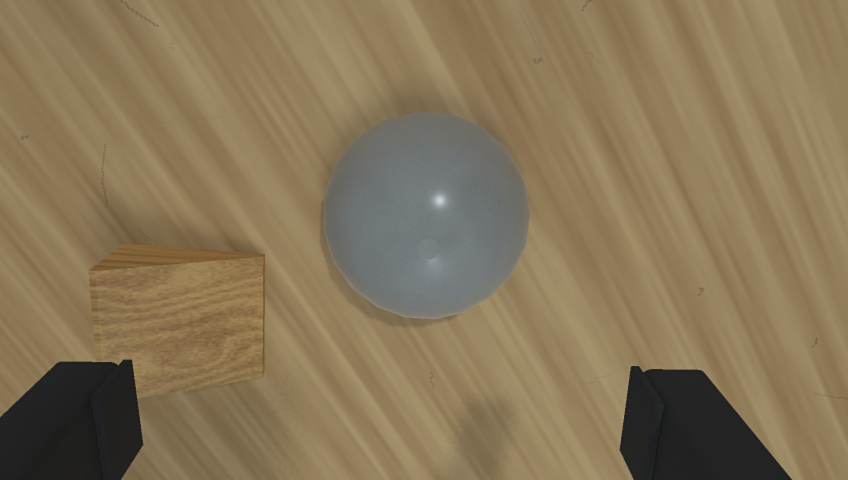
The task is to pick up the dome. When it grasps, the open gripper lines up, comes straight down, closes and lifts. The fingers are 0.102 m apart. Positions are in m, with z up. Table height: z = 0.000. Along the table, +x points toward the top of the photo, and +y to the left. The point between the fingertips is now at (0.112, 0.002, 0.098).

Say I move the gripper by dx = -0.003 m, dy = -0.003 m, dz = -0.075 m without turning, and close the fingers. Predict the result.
It slips out of the fingers as they lift.
